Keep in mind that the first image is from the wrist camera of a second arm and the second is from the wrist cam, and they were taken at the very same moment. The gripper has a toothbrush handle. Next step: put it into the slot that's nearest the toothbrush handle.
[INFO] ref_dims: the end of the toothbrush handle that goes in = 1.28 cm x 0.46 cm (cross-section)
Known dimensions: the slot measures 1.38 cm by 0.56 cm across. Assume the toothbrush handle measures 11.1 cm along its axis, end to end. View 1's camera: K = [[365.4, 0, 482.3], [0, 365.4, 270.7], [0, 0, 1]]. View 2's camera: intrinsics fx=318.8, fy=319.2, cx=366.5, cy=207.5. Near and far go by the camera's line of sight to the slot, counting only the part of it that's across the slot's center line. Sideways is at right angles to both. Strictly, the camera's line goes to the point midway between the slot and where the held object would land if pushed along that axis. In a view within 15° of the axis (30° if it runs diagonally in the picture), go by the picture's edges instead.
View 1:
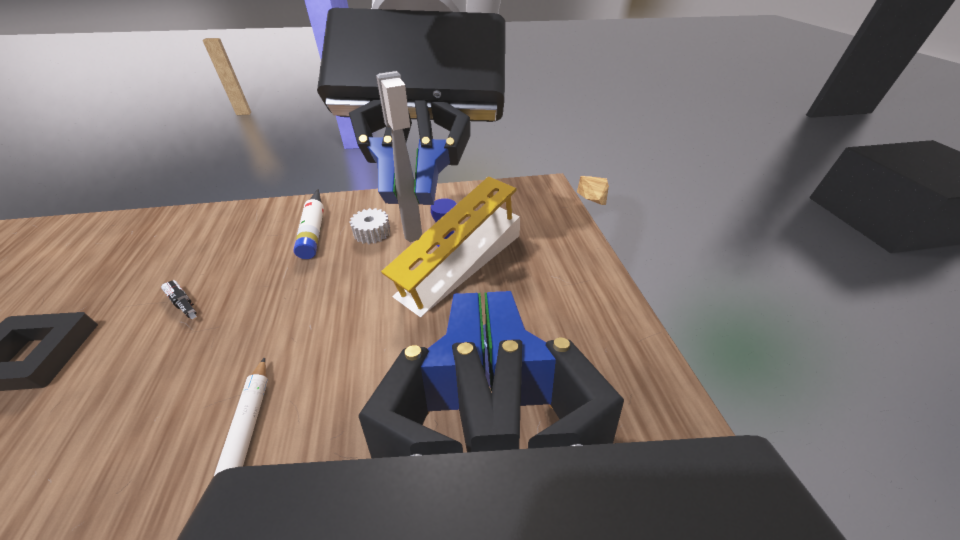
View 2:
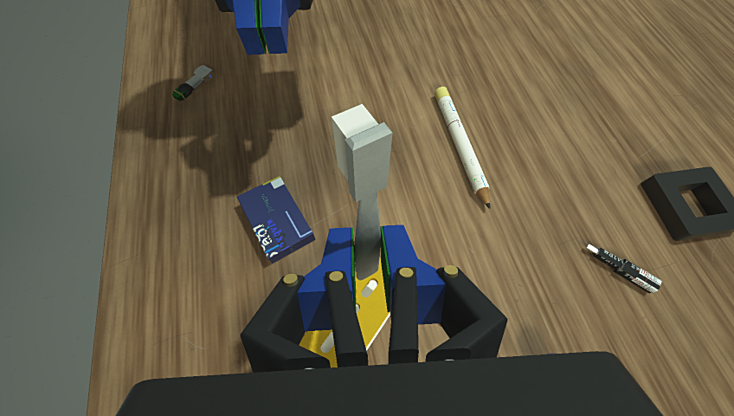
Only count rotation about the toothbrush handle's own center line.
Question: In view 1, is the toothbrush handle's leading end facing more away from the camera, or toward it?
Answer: away
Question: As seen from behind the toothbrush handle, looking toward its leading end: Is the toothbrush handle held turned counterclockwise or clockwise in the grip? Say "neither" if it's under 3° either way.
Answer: counterclockwise
